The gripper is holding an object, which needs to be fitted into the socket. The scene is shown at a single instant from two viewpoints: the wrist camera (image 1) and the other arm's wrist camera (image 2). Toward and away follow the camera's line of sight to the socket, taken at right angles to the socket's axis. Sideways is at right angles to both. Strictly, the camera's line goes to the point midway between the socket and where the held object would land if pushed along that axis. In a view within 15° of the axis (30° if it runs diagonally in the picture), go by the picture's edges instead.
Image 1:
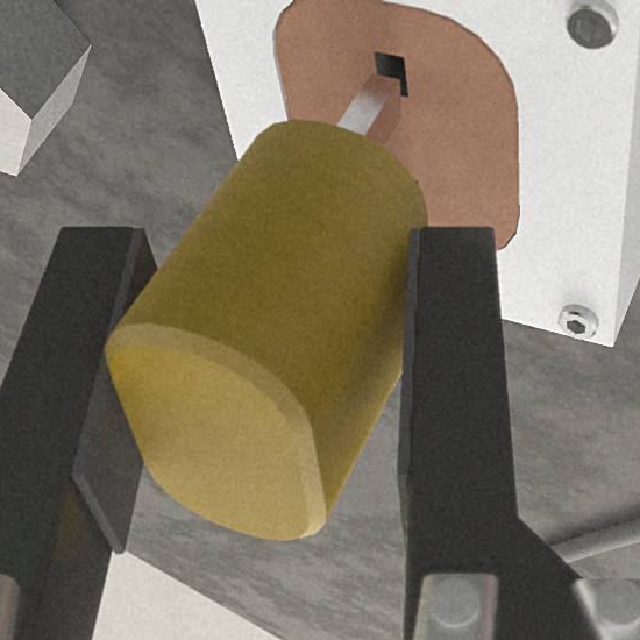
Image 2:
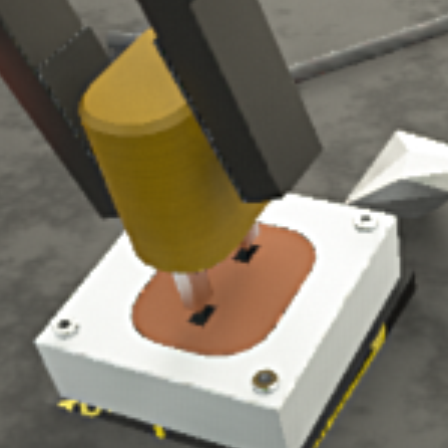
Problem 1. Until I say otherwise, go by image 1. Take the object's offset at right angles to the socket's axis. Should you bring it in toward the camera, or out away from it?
In toward the camera
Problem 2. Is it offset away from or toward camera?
Away
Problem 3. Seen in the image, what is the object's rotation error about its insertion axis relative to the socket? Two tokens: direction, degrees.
clockwise 2
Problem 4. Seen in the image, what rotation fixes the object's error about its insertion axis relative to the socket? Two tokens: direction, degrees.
anticlockwise 2
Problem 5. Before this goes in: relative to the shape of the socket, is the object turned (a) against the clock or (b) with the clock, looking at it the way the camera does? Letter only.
b
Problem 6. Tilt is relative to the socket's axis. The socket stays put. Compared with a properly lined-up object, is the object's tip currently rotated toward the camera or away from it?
The tip is rotated 2° away from the camera.
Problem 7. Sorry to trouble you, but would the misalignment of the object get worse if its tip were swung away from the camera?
Yes
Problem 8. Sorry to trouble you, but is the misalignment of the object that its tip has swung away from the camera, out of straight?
Yes
